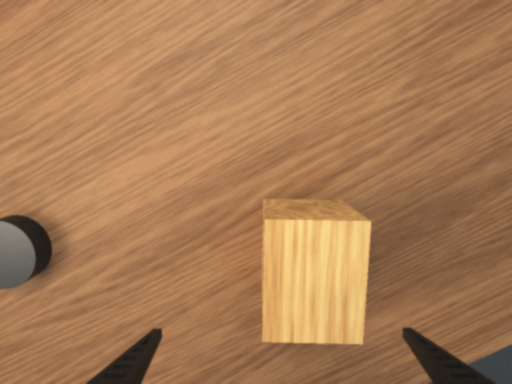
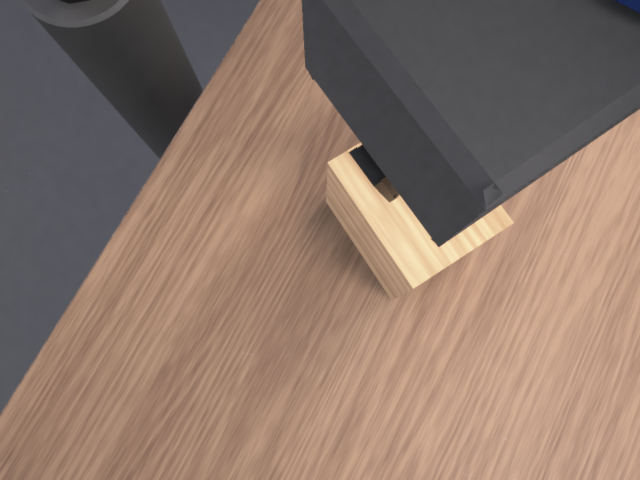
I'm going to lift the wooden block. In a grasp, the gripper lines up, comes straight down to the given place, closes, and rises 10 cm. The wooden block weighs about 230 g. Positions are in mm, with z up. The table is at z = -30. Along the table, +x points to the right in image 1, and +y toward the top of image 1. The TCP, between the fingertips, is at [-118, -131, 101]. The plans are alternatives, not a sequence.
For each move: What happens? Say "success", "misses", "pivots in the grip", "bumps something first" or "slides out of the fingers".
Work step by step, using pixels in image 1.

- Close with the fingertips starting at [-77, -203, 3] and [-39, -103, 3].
Open fingertips: [324, 347] and [382, 221]
Their height above the table: 33 mm
Way in: clear.
The fingers overlap it by 41 mm from their tips.
They meet a corner or a slope.
That's too steep for friction to hold.
Answer: slides out of the fingers

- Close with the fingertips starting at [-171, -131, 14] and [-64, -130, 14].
Open fingertips: [198, 262] and [349, 262]
Their height above the table: 44 mm
Way in: a finger hits the wooden block at [367, 275].
Answer: bumps something first

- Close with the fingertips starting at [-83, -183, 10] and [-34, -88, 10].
Open fingertips: [319, 328] and [394, 202]
Their height above the table: 40 mm
Way in: clear.
The fingers overlap it by 34 mm from their tips.
They meet a corner or a slope.
That's too steep for friction to hold.
Answer: slides out of the fingers
